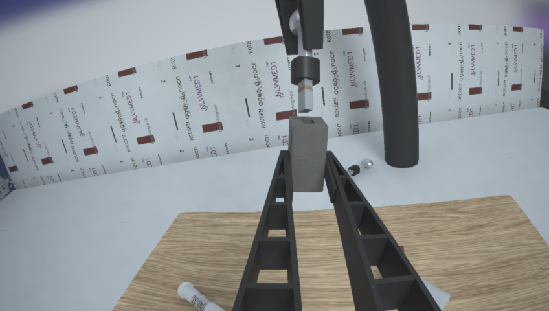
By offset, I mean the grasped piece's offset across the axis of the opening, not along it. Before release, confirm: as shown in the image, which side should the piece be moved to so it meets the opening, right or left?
Right
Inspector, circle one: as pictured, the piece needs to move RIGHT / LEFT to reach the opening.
Right
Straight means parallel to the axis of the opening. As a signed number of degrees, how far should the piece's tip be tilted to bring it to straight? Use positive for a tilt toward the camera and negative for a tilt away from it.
-25°
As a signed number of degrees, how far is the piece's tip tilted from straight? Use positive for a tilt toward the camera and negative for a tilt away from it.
+25°
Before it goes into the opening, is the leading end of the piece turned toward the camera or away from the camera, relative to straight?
toward
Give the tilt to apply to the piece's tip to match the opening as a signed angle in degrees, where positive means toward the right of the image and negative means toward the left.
-3°
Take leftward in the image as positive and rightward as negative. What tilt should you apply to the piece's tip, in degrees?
3°
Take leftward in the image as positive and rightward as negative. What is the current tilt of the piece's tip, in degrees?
-3°
